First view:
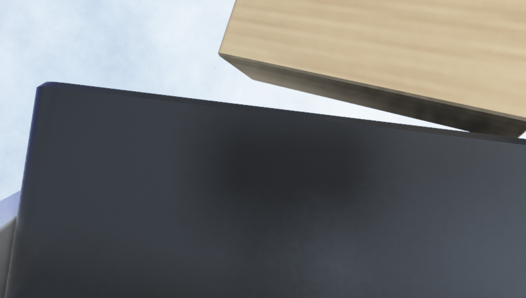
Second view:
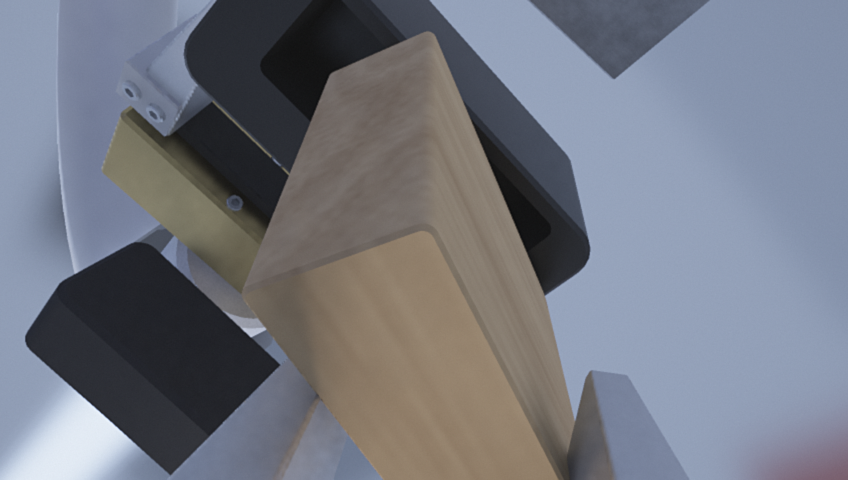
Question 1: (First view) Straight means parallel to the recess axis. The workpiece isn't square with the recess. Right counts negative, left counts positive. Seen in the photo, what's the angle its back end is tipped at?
-11.0°

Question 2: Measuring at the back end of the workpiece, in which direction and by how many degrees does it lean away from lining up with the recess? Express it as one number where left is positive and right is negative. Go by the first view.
-11.0°

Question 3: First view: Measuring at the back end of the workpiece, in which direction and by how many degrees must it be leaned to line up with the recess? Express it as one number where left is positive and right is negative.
+11.0°

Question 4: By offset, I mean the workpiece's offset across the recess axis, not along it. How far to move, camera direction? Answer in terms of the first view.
2.3 mm toward the camera.

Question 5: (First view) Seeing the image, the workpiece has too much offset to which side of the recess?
The right
